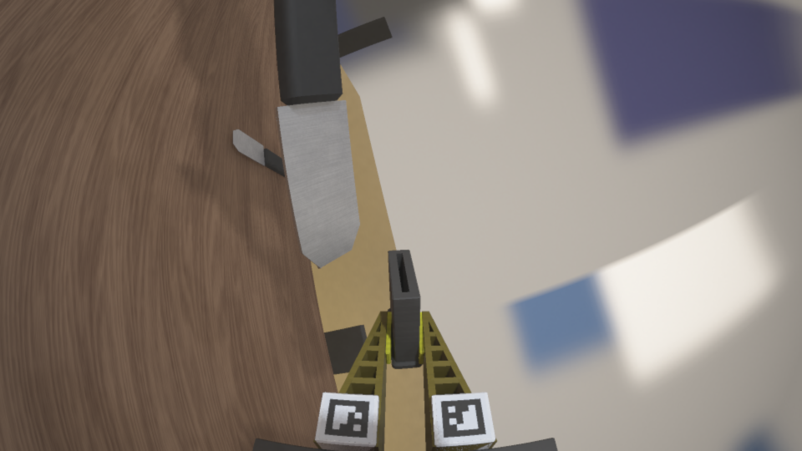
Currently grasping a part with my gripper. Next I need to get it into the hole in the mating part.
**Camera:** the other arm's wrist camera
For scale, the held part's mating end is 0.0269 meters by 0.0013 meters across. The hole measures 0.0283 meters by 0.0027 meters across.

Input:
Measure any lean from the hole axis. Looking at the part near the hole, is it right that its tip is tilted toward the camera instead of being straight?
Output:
Yes

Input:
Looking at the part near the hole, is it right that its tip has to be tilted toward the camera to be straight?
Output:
No

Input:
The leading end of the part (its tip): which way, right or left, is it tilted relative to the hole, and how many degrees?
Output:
Right, 3°

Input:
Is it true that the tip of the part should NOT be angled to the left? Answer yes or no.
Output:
no

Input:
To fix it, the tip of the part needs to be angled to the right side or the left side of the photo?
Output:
It needs to be angled to the left side.

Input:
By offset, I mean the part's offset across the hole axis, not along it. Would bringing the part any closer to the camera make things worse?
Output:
Yes

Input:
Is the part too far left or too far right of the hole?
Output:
left

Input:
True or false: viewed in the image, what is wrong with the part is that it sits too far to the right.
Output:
False

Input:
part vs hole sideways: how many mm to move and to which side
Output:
24 mm, right

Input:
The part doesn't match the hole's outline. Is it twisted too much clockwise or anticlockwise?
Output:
clockwise

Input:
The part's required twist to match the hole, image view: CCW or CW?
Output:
CCW
